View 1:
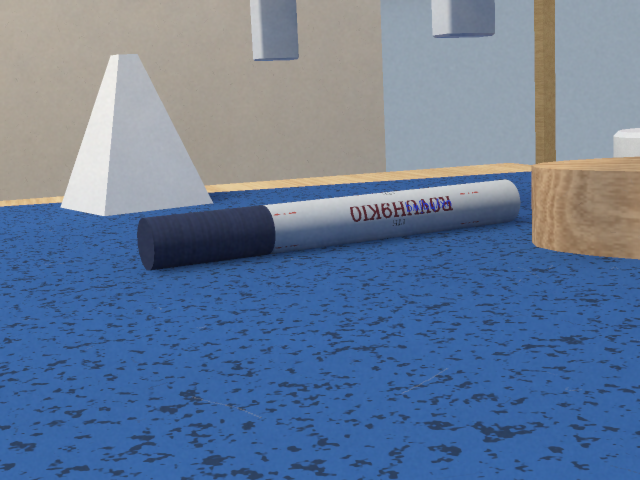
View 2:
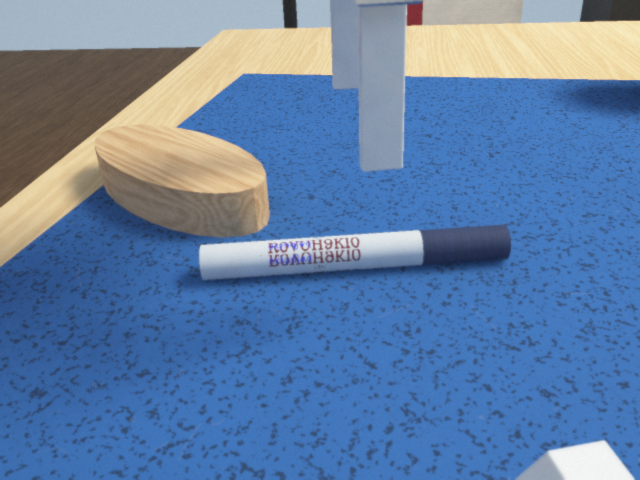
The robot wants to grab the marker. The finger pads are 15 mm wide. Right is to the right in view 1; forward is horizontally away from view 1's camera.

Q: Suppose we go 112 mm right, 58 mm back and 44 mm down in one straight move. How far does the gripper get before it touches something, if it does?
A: About 118 mm
